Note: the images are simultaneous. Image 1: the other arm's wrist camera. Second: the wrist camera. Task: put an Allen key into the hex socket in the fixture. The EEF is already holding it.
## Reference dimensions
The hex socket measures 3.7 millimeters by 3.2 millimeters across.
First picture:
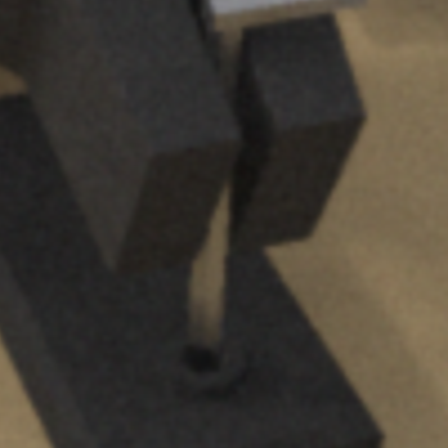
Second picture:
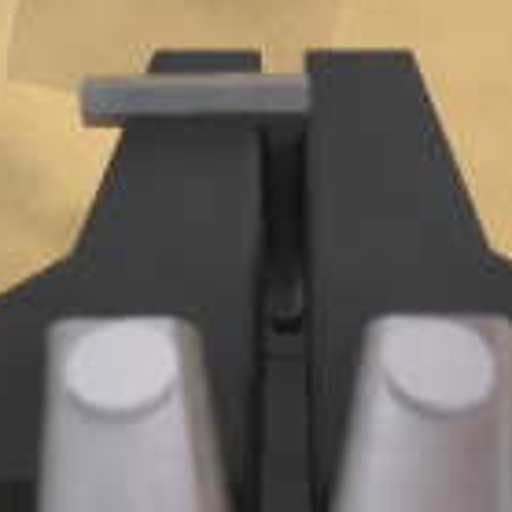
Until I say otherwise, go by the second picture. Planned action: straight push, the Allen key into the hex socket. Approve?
Yes. It's lined up and straight, so push it straight in.
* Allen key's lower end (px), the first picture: (204, 337)
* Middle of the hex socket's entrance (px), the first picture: (203, 357)
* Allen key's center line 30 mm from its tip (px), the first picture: (224, 47)
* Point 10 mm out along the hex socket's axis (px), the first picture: (209, 269)
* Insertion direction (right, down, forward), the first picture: [-0.04, 0.81, 0.59]
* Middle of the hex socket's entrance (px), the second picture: (286, 315)
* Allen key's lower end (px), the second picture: (286, 305)
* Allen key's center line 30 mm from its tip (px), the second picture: (282, 129)
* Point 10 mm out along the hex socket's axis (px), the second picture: (285, 270)
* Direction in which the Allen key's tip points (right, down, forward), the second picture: [-0.01, 0.50, 0.87]
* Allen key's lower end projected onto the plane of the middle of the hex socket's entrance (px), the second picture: (286, 315)
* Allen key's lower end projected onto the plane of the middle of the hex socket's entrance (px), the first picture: (203, 357)
